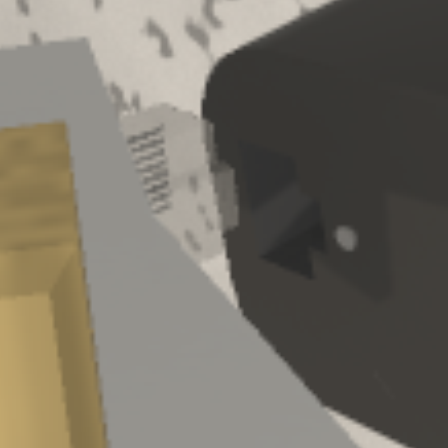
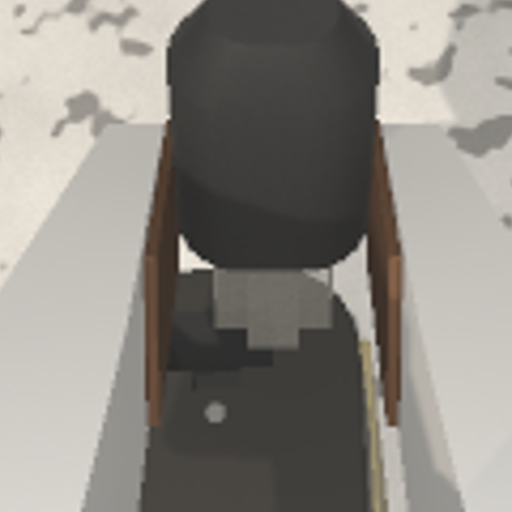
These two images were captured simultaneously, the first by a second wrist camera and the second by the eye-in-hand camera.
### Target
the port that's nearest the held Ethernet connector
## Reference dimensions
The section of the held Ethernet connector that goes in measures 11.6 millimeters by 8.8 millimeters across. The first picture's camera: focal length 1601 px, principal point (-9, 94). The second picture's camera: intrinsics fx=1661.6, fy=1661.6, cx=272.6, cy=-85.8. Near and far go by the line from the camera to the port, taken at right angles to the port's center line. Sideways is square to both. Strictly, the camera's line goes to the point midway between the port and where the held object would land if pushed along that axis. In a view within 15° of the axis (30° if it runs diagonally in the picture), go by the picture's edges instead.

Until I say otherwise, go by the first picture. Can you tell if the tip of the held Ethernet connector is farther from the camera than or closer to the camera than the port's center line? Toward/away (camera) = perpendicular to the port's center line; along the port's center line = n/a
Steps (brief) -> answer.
The first picture: leading end at (195, 176), port at (276, 209)
The second picture: leading end at (273, 300), port at (216, 338)
Let g be the gap along the axis, d the offset away from the first picture's camera, and s the offset downward in the first picture
s ≈ -5.7 mm
In the first picture it looks 4.2 mm out along the axis: 0.83 g + 0.56 d + 0.01 s = 4.2
In the second picture it looks 2.2 mm out along the axis: 0.46 g + 0.84 d - 0.29 s = 2.2
Solving: g = 7.4 mm, d = -3.4 mm
So: Closer

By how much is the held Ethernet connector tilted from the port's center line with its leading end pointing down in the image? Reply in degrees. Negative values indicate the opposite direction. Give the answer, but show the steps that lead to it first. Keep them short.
Leading end at (195, 176)
10 mm back along its center line: (95, 215)
If it were straight, that would be at (101, 228)
The difference has a component of 14.0 px up in the image
At about 12.68 px/mm, that's 14.0 / 12.68 = 1.1 mm
Its back end leans asin(1.1 / 10) = 6° that way, so its leading end points down in the image
So: 6

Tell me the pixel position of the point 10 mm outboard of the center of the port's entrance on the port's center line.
(188, 260)

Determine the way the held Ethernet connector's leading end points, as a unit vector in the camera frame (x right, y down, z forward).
[0.85, -0.29, 0.44]

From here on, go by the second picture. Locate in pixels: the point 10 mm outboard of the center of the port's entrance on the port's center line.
(205, 293)

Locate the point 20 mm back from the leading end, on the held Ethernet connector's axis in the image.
(273, 187)

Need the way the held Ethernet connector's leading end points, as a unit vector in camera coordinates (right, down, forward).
[0.00, 0.70, 0.72]

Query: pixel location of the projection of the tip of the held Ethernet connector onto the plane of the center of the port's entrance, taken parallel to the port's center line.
(279, 334)

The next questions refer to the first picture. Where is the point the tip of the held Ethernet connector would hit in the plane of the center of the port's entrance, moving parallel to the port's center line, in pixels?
(262, 139)

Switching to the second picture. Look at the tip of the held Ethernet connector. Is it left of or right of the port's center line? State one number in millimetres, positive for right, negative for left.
6.6

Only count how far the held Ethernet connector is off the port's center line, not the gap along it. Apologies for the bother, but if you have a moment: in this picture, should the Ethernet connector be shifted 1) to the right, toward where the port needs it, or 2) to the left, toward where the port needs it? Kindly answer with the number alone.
2
